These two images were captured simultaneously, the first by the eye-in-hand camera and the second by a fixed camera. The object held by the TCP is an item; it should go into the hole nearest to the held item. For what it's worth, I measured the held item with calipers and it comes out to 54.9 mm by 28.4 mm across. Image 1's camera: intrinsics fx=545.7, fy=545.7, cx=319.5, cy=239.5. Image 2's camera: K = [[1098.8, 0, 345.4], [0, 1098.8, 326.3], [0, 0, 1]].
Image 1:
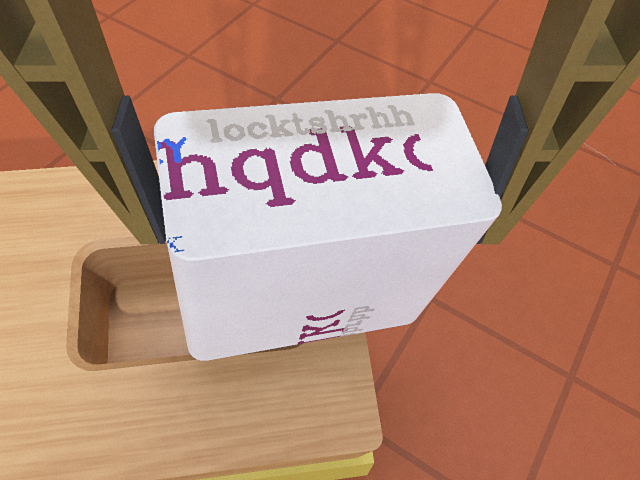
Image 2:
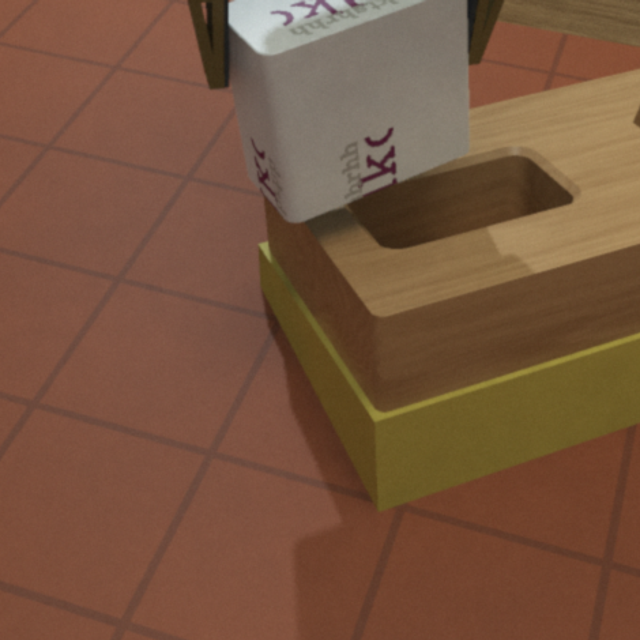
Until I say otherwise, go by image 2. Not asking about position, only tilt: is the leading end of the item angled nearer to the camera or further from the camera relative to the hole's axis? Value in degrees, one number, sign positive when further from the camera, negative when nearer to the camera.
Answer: 6.2

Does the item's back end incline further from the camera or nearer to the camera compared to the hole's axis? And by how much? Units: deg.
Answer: 6.2 degrees nearer

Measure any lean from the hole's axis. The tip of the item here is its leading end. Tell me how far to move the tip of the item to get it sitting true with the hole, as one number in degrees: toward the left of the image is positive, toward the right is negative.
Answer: 2.9°

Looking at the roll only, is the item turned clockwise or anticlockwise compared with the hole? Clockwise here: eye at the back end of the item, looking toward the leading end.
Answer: anticlockwise

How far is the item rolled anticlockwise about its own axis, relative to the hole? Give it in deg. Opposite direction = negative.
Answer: 5.6

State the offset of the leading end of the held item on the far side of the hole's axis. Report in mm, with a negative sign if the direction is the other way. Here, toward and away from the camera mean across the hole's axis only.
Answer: -6.0

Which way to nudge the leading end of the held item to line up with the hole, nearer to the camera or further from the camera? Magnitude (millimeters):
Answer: 6.0 mm further

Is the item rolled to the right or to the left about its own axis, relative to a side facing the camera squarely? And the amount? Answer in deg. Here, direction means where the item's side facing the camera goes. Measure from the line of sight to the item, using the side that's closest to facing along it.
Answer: 25.6 degrees right

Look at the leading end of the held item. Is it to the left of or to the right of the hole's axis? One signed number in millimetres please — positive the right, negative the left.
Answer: -27.2

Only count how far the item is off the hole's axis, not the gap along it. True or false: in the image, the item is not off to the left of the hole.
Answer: False

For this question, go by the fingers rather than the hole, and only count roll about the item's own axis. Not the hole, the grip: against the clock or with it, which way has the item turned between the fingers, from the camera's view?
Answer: against

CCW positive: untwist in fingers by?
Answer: -13.4°

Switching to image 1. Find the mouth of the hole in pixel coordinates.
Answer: (192, 292)

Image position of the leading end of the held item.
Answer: (298, 286)

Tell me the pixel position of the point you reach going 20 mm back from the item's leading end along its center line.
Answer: (309, 246)

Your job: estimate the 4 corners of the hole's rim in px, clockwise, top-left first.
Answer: (80, 247), (295, 228), (309, 339), (73, 365)

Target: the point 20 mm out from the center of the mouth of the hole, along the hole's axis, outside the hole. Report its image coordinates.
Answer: (179, 263)

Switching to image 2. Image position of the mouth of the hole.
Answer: (459, 194)

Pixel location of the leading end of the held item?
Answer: (359, 162)

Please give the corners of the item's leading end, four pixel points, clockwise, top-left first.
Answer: (243, 172), (419, 104), (475, 151), (290, 227)

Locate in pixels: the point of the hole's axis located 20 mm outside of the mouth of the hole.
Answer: (461, 128)

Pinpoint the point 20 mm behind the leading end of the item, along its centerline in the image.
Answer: (352, 97)

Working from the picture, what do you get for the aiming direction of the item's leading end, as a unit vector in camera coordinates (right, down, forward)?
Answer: [0.09, 0.72, 0.69]

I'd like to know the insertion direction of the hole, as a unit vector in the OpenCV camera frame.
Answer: [0.04, 0.79, 0.61]

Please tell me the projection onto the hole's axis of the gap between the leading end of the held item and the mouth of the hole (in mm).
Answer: 13.8

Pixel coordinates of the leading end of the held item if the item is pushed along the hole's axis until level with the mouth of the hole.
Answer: (360, 206)

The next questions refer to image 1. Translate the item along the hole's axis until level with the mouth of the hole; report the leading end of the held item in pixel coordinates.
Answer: (297, 304)

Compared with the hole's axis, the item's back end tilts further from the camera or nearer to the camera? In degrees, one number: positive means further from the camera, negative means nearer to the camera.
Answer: 3.8

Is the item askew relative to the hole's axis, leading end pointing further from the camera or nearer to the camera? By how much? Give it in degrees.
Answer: 3.8 degrees nearer
